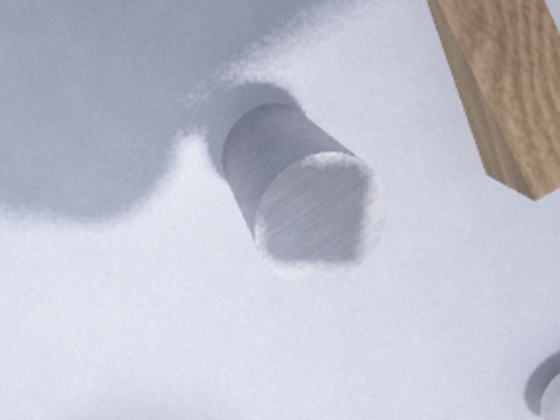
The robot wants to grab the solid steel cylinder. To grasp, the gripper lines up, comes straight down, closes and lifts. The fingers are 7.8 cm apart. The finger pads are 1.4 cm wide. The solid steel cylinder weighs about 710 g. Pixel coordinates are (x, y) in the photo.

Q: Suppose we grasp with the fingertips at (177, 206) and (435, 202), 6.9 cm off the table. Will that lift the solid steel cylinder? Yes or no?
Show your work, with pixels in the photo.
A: Way in: clear.
The fingers overlap it by 1.7 cm from their tips.
Width at the pads: 3.6 cm
Once gripped, the pads press on it head-on.
Weight: about 710 g
Center of mass: (290, 183), 0.0 cm horizontally from the middle of where it's gripped
The pads can hold that.
Answer: Yes
